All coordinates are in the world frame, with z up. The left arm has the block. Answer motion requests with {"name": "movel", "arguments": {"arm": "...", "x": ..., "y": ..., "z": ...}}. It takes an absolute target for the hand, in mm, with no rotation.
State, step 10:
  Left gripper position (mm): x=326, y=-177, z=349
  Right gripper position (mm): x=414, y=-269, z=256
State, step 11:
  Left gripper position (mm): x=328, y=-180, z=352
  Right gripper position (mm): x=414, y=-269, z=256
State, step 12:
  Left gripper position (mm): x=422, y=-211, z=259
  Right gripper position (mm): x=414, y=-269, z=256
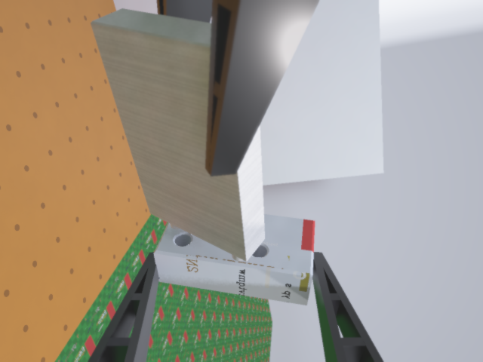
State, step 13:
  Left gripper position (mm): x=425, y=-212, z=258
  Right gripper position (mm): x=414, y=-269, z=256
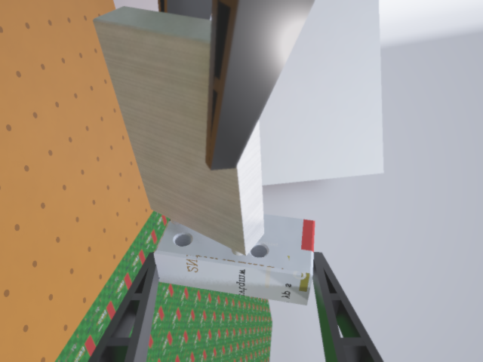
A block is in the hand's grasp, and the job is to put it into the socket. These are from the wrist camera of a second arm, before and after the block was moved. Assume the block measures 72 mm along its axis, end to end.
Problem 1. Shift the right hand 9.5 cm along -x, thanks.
{"name": "movel", "arguments": {"arm": "right", "x": 319, "y": -269, "z": 256}}
